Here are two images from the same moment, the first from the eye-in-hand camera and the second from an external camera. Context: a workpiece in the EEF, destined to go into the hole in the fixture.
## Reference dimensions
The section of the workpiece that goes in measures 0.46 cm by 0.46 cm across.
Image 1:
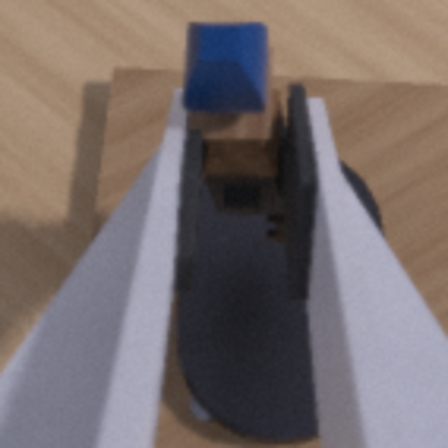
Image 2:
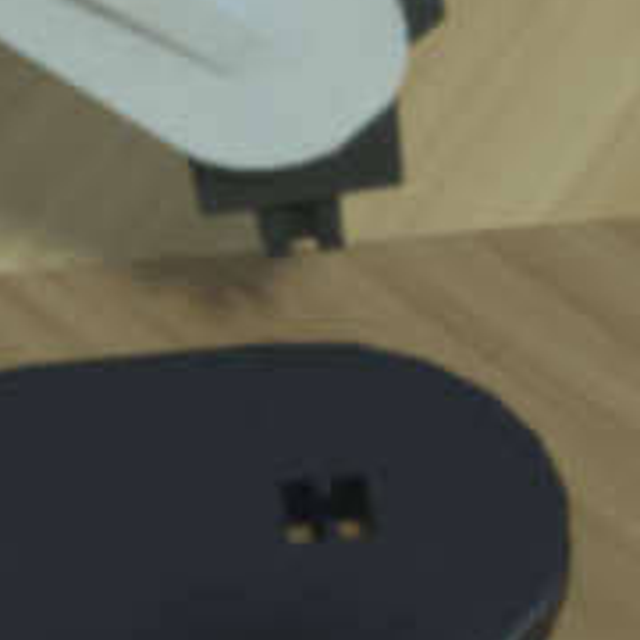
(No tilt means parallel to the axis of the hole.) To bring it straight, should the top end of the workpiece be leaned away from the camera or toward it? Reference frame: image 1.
Lean it 5 degrees away from the camera.
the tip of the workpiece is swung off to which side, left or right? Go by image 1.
right
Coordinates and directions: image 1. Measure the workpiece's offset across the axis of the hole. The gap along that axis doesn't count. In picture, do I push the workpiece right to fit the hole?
Yes
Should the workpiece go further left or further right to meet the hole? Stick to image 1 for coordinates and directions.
right
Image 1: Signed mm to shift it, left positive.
-4.6 mm
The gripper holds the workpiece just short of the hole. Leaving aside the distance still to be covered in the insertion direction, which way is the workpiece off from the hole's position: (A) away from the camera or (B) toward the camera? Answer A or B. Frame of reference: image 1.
B
